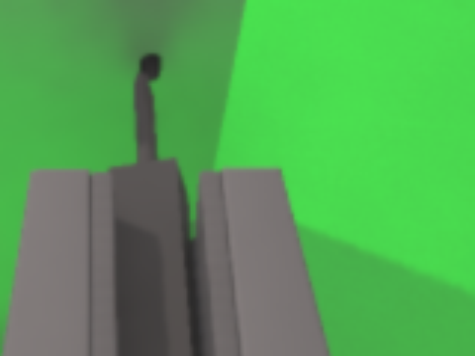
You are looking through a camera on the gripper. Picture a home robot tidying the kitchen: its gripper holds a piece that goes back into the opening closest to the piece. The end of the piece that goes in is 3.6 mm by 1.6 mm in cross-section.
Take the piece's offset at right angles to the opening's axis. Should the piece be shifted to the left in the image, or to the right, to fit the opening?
It should be shifted to the right.
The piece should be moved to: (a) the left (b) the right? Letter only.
b
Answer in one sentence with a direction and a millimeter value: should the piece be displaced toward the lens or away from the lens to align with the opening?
It should be displaced 1.3 mm toward the lens.
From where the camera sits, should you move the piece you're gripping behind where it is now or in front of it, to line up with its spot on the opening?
In front
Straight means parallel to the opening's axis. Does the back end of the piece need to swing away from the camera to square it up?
No
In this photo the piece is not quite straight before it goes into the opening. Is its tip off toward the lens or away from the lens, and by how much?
Toward the lens, 2.2°
